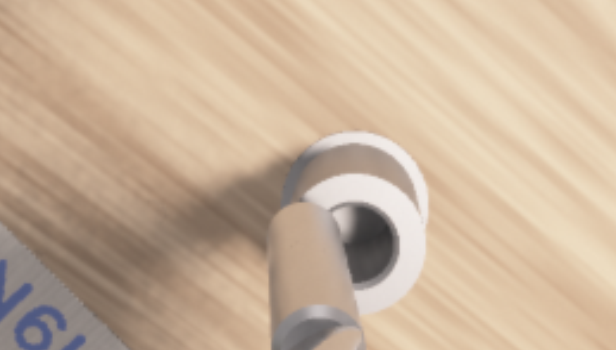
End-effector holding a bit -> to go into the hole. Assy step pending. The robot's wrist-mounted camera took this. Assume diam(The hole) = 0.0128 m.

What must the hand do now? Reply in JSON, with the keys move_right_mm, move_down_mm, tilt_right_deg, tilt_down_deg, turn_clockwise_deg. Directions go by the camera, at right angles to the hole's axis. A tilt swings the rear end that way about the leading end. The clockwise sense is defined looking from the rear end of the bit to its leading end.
{"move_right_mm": 8.0, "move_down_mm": 2.6, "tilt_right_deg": -5, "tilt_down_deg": -3, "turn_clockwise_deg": 0}
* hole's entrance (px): (354, 246)
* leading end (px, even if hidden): (303, 236)
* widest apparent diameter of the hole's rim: 79 px
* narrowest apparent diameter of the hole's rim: 77 px
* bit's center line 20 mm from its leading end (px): (309, 280)
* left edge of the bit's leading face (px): (274, 237)
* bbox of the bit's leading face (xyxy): [274, 207, 333, 265]
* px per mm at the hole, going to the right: 6.2
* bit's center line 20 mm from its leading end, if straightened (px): (298, 273)
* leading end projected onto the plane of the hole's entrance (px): (304, 230)
